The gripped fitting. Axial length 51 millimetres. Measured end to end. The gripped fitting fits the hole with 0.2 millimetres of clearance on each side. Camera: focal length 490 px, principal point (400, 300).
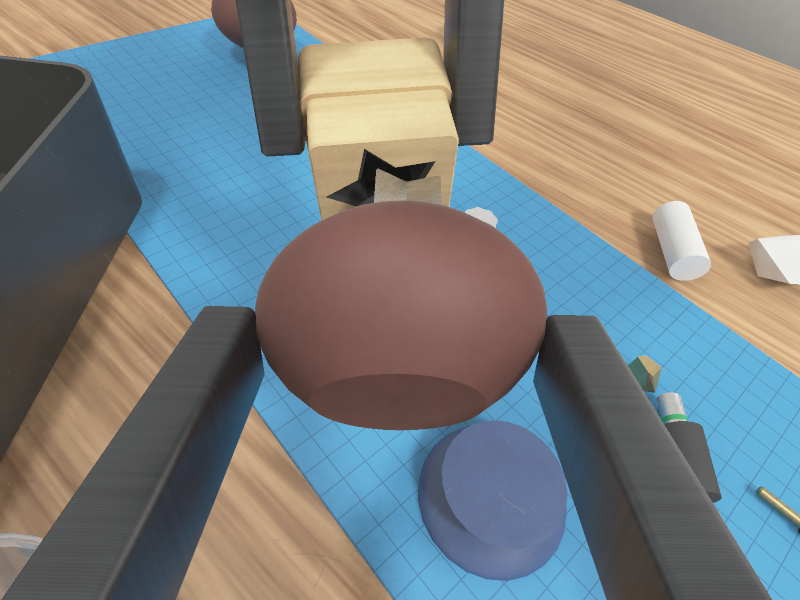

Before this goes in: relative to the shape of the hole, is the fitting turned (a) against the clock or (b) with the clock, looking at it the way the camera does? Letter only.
a
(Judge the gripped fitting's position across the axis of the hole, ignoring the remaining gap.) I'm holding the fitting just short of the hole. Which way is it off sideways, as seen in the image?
Right.
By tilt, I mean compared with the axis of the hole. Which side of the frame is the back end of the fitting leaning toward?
Left
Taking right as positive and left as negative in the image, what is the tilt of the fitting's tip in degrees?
9°
